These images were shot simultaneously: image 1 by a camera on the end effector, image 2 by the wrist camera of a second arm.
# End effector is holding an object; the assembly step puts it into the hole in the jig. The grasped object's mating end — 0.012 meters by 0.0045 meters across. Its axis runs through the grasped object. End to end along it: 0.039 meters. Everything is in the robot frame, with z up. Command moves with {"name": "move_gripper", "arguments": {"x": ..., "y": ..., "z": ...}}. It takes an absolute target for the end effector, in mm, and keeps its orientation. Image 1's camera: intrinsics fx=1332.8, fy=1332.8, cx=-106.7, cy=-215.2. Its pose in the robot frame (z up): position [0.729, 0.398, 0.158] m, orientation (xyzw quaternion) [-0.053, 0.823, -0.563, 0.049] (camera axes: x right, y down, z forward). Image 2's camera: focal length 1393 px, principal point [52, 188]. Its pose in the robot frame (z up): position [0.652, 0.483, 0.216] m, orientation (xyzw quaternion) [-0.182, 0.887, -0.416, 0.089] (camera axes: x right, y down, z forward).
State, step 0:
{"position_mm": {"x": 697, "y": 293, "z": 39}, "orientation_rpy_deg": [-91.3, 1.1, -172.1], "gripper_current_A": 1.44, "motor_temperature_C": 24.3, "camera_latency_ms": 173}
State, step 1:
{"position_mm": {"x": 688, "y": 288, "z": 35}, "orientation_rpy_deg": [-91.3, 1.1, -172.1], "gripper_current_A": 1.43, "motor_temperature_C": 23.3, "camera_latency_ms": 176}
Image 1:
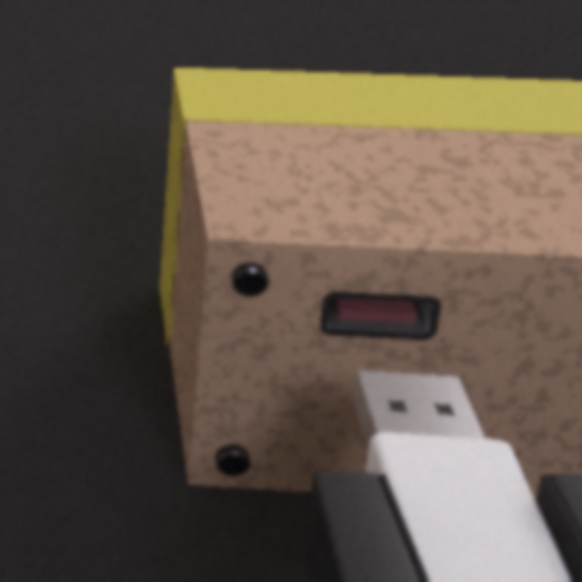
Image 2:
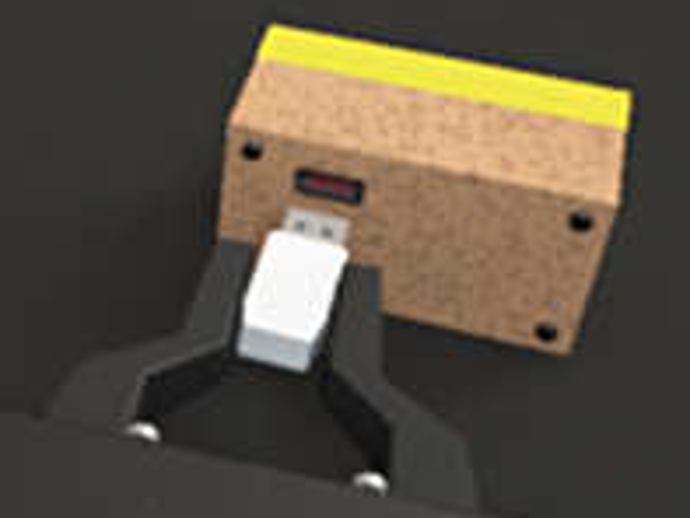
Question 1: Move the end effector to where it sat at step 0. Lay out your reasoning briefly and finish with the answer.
Now at {"x": 688, "y": 288, "z": 35}
Move by {"x": 9, "y": 5, "z": 4}
x: 688 + 9 = 697
y: 288 + 5 = 293
z: 35 + 4 = 39
Final answer: {"name": "move_gripper", "arguments": {"x": 697, "y": 293, "z": 39}}
